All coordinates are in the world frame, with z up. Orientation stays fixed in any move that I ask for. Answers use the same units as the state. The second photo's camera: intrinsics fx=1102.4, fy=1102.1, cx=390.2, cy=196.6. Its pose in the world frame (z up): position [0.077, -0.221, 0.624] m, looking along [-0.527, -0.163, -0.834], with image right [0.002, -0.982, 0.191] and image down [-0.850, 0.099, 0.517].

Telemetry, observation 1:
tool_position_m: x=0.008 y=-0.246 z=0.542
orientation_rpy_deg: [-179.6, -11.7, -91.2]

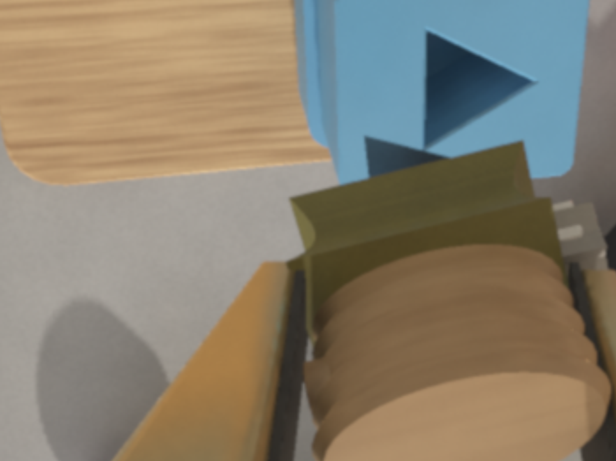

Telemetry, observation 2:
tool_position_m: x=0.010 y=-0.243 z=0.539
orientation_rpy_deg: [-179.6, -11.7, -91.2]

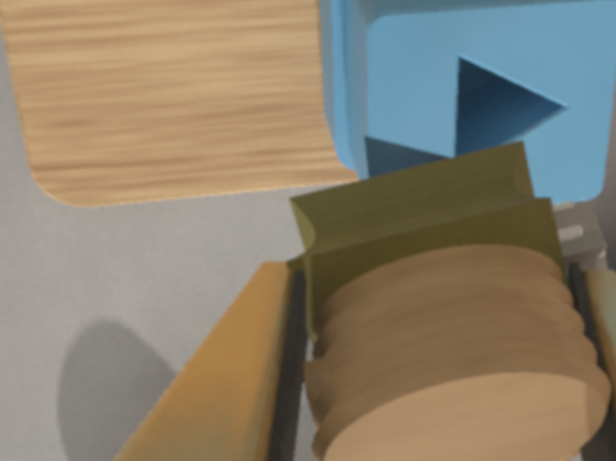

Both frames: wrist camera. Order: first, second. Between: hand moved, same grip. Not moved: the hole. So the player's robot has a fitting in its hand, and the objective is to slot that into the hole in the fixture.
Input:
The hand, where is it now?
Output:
x=0.010 y=-0.243 z=0.539
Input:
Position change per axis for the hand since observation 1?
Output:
x=0.002 y=0.003 z=-0.003
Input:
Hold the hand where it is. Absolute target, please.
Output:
x=0.010 y=-0.243 z=0.539
